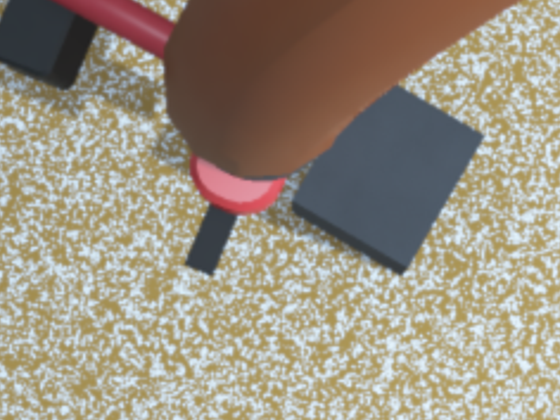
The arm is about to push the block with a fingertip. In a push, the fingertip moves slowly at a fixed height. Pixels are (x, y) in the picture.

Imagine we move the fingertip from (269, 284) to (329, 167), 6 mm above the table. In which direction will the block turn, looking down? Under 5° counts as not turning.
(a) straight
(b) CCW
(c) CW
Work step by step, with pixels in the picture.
In the picture, it goes mostly up.
The center of mass is at (385, 175). Projected to the push's height, it's at (383, 181).
The push's line passes left of the center of mass.
Pushing up, left of the center of mass, turns it clockwise.
Answer: c
